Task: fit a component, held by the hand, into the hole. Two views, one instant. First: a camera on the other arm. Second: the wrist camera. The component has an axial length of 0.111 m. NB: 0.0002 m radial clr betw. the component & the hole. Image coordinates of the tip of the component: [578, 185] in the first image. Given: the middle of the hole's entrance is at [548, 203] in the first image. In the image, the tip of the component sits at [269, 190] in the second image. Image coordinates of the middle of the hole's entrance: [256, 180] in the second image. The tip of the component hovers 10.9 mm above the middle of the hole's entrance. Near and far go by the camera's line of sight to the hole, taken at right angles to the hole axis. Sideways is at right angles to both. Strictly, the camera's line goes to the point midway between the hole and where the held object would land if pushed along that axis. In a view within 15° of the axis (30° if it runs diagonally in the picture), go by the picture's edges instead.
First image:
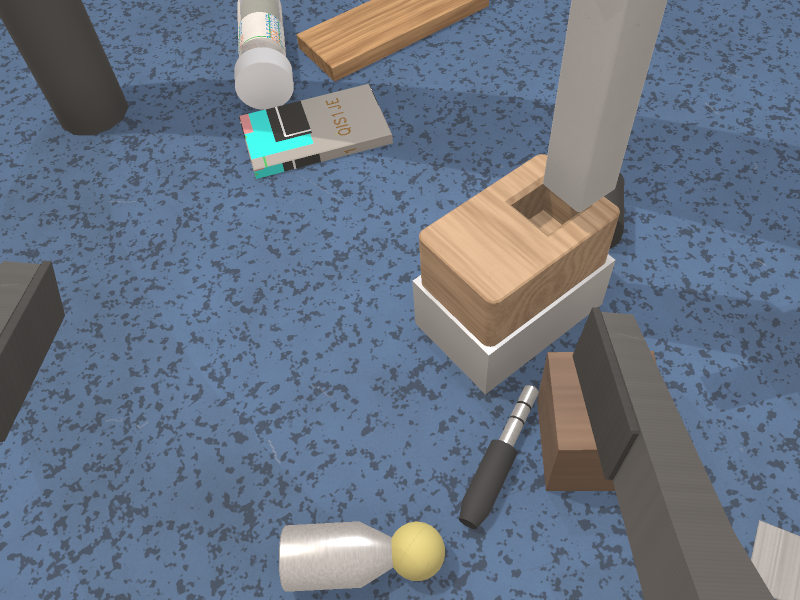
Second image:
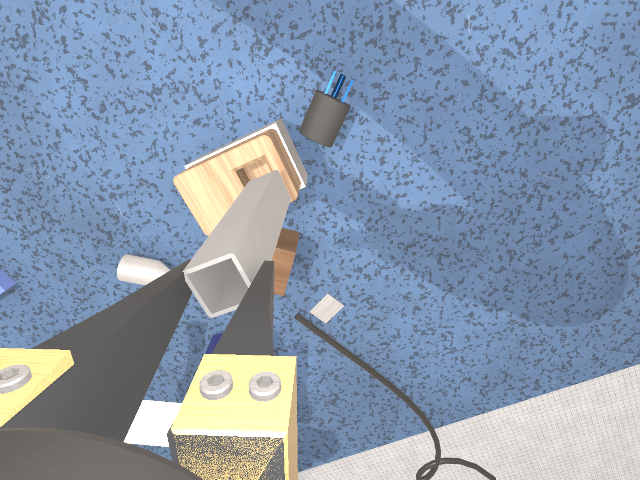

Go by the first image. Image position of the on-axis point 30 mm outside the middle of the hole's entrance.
[557, 147]
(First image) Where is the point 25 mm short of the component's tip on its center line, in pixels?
[589, 136]
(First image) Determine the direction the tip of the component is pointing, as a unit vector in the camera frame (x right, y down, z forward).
[0.06, 0.56, 0.83]
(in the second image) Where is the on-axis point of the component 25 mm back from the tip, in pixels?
[263, 203]
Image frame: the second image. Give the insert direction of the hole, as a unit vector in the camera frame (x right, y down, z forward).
[0.02, -0.40, 0.92]
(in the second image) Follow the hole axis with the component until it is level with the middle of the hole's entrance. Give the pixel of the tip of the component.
[272, 185]
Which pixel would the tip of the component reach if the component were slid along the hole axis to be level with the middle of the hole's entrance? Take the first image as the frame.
[574, 204]
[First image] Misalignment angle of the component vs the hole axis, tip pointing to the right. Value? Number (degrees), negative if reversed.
0
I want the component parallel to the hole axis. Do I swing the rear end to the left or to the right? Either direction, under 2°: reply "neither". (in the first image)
neither
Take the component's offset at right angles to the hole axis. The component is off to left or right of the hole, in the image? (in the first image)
Right
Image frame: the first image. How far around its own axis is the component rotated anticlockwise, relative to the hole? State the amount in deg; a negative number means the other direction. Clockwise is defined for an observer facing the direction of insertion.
-1
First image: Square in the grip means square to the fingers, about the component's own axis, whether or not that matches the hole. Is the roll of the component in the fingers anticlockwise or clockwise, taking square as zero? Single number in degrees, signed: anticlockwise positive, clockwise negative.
+24
